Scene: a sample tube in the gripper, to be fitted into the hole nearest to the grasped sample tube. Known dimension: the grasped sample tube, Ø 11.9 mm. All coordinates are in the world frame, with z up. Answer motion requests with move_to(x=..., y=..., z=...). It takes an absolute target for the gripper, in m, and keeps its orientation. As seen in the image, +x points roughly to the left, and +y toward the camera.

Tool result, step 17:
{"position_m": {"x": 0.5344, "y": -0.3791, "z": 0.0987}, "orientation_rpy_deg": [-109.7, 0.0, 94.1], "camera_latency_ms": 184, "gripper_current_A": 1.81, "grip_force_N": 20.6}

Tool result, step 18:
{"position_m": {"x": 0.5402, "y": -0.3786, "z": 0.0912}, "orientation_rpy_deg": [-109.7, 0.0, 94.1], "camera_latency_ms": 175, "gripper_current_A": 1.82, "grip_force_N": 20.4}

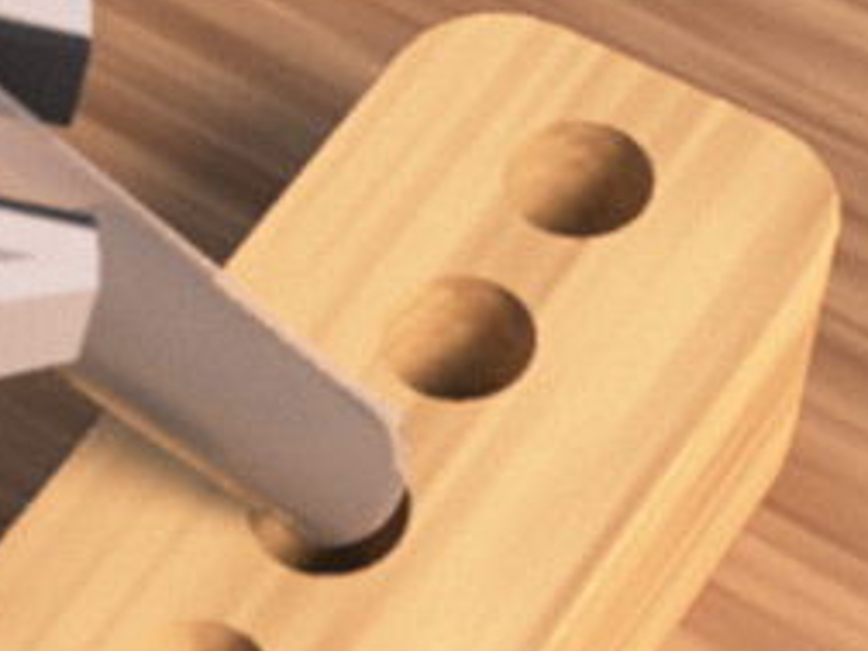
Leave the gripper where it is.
move_to(x=0.5402, y=-0.3786, z=0.0912)

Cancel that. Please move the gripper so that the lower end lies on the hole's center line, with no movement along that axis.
move_to(x=0.5418, y=-0.3780, z=0.0912)

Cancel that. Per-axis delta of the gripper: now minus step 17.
{"x": 0.0058, "y": 0.0005, "z": -0.0075}
